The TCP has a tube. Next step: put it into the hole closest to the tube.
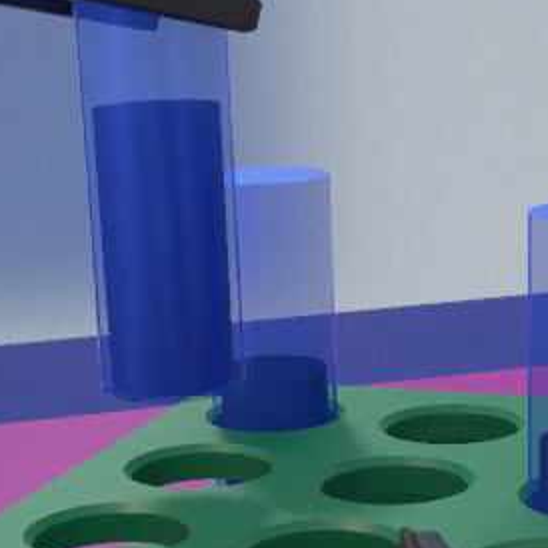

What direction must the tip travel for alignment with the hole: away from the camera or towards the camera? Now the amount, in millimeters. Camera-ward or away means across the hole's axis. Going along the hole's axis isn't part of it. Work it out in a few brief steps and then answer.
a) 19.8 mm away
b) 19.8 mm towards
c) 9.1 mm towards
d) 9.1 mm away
Tip at [173, 386], hole at [201, 464]
Gap along the axis ≈ 18.4 mm
Pushed straight in, it lands at [179, 479]
Its miss has a component of 13.7 px towards the camera
Scale that way ≈ 1.51 px/mm
Offset = 13.7 / 1.51 = 9.1 mm
Final answer: d
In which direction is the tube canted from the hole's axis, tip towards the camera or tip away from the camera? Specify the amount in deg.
0°
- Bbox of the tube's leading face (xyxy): [109, 370, 238, 403]
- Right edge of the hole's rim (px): [271, 460]
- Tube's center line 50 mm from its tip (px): [156, 116]
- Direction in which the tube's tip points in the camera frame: [0.04, 0.96, 0.29]
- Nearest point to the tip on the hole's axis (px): [196, 373]
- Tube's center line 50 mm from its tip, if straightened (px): [156, 116]
